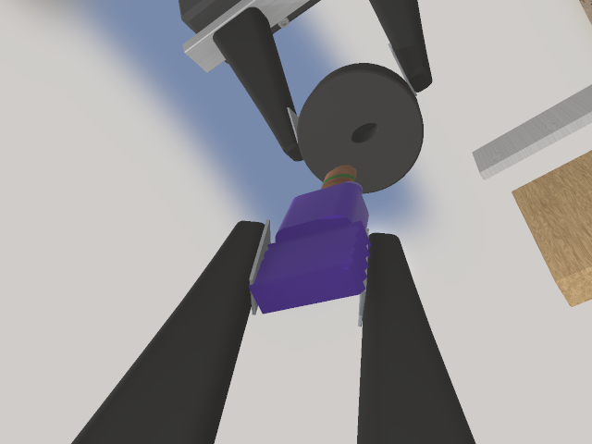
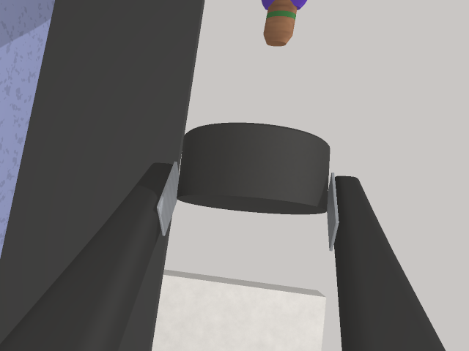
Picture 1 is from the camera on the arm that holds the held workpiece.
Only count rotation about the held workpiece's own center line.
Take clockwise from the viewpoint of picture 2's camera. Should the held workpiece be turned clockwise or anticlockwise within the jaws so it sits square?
anticlockwise
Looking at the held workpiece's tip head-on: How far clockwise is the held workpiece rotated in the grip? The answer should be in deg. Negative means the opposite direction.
24
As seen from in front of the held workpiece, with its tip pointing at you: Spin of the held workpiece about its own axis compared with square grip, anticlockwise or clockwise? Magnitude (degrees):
clockwise, 24°
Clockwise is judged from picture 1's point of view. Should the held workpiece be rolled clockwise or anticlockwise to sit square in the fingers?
clockwise
